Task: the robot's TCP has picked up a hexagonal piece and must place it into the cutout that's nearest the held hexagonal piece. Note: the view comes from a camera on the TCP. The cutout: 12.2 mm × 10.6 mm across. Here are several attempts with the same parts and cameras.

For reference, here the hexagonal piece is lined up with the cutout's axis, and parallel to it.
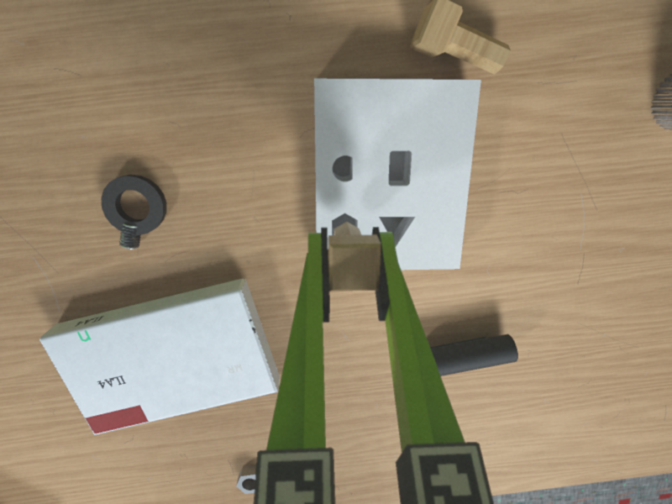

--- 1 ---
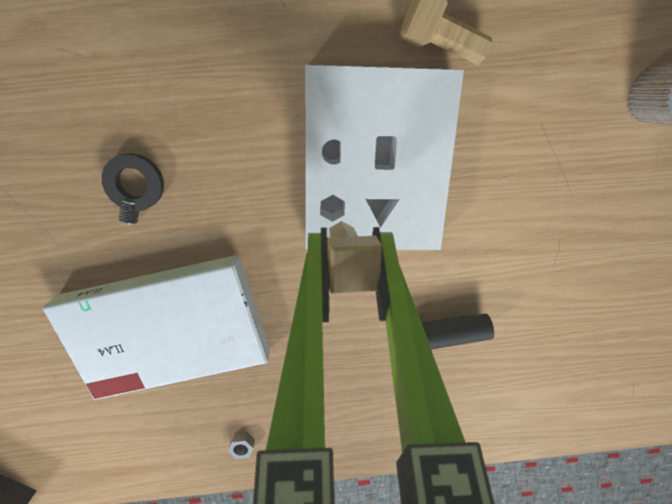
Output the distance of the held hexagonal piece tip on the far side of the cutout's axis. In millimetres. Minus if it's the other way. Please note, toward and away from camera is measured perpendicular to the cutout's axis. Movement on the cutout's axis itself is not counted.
+4.2
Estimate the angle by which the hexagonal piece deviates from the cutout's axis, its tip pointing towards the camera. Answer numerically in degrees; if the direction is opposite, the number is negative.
+0.7
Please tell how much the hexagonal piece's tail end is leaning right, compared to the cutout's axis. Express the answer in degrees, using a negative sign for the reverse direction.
+4.2
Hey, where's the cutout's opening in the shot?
[332, 208]
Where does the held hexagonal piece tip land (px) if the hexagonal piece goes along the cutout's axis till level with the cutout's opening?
[338, 217]
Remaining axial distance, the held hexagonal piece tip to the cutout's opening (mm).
22.9 mm

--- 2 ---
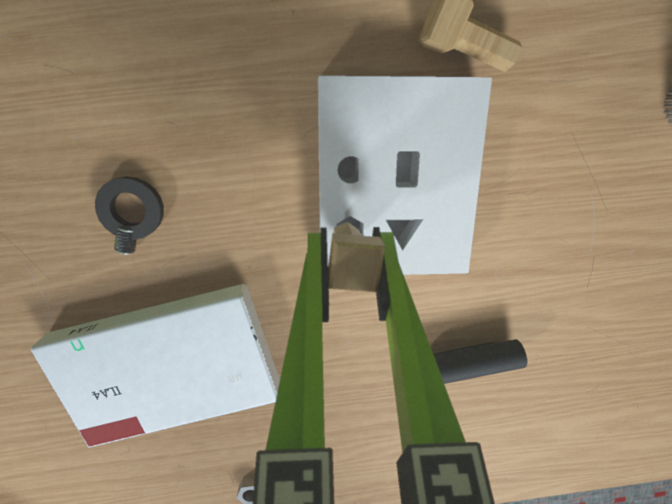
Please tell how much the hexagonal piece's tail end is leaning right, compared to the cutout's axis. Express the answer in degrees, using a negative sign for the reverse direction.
+0.9
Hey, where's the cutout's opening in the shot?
[350, 231]
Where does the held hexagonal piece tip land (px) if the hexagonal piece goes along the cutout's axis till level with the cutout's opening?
[344, 232]
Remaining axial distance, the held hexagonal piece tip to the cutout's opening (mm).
4.3 mm
